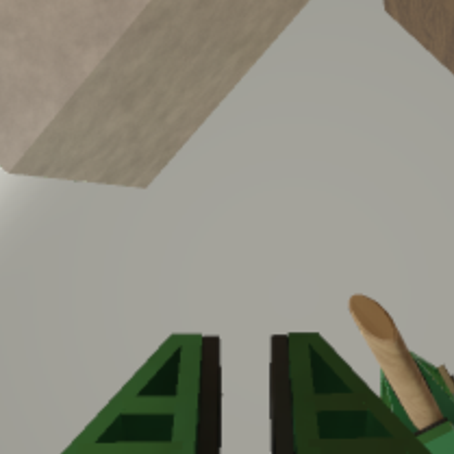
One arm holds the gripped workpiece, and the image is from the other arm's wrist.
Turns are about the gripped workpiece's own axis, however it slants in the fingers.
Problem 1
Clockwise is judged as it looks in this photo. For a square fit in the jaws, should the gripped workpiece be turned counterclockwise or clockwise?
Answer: clockwise
